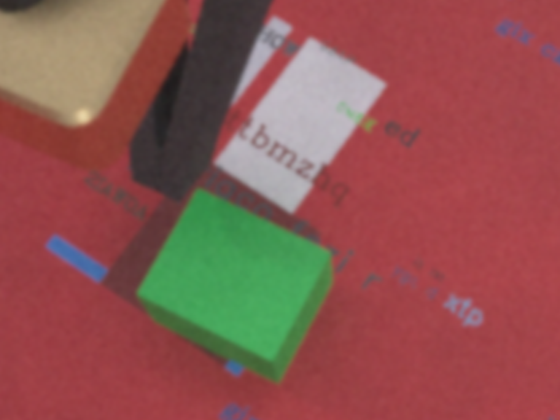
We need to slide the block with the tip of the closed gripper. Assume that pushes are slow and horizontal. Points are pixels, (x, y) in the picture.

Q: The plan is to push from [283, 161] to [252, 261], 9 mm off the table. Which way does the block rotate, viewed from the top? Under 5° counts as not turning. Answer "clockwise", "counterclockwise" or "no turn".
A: no turn
